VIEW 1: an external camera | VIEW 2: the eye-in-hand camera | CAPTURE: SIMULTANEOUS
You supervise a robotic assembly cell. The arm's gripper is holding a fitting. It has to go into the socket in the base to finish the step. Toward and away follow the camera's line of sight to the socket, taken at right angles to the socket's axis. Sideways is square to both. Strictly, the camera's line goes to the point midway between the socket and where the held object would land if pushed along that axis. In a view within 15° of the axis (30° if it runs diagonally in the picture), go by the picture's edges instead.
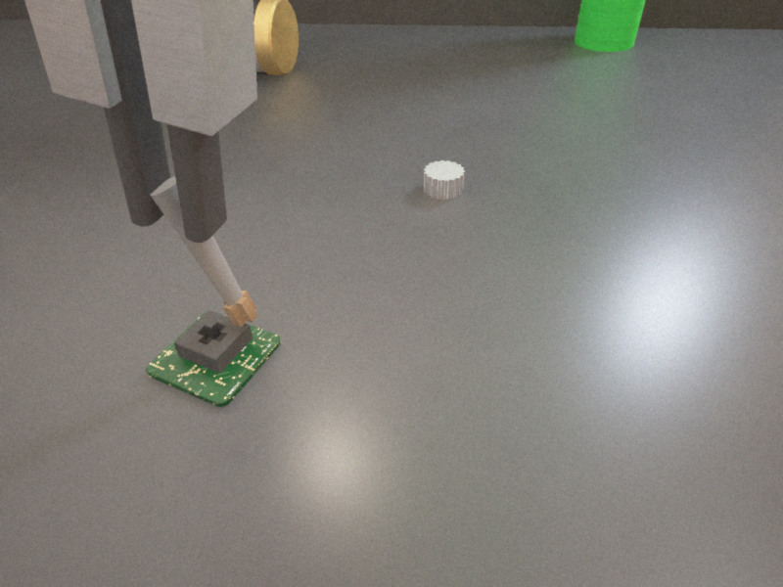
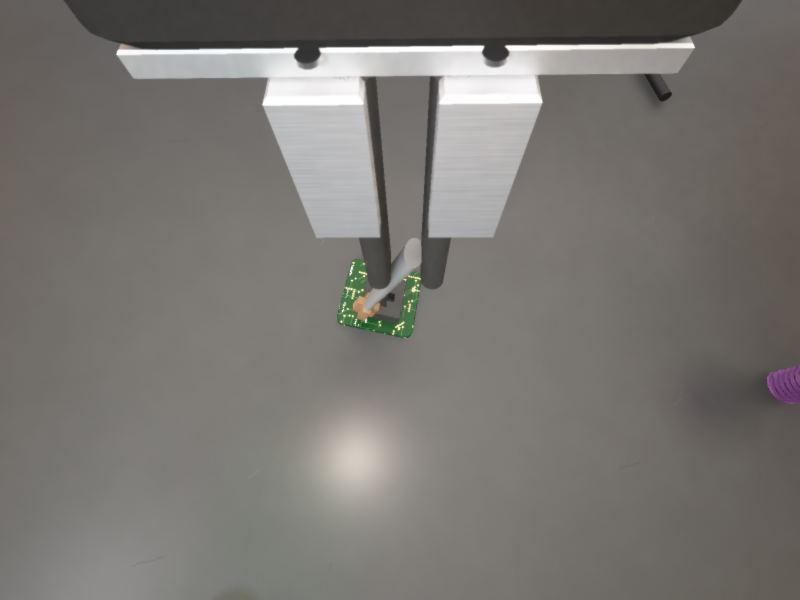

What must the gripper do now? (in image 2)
Swing the fitting's rear end 15° to the left and 3° nearer to the camera, pivoting on its leading end. Move the fitting 9.8 mm to the right and 11.7 mm further from the camera. Then guide it straight in.
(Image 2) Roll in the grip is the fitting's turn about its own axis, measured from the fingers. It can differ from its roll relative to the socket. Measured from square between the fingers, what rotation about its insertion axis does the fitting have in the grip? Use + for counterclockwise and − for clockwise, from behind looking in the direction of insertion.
-11°
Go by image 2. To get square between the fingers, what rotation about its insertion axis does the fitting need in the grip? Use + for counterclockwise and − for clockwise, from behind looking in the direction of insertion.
11°
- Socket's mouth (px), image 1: (211, 333)
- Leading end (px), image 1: (245, 317)
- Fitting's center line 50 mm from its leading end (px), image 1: (188, 221)
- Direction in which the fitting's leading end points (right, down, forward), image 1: [0.28, 0.76, 0.59]
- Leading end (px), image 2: (362, 310)
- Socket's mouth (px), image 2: (383, 295)
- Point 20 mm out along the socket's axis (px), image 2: (387, 279)
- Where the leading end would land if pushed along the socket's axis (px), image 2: (362, 311)
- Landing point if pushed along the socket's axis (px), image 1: (246, 321)
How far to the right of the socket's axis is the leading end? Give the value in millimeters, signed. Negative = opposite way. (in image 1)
15.3
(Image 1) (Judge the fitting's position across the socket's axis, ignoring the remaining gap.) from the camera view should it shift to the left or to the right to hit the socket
to the left
